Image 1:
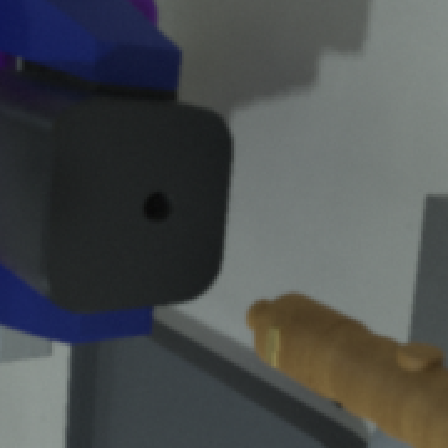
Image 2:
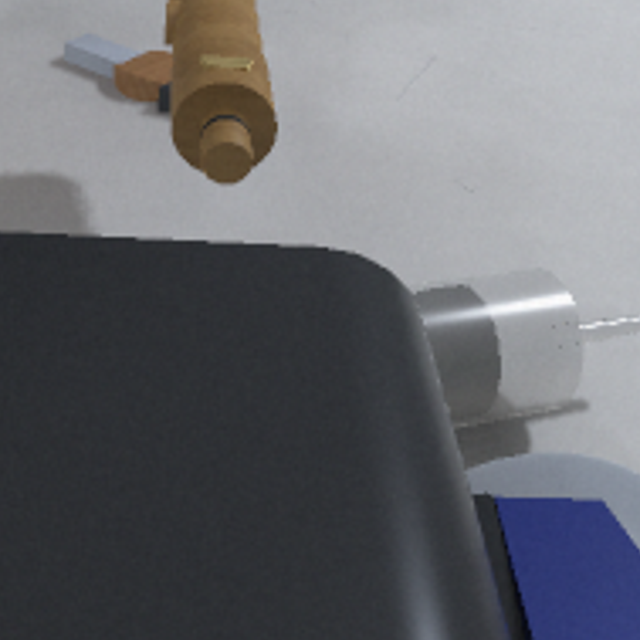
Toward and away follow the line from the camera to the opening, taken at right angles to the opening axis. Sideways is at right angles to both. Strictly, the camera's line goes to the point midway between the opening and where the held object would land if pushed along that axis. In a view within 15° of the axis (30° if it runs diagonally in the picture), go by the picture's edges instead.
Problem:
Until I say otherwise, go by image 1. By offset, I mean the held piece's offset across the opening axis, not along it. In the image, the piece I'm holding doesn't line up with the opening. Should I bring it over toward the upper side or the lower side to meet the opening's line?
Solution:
upper
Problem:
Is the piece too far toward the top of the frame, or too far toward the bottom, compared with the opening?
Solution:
Too far toward the bottom
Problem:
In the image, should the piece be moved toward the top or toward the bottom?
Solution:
Top
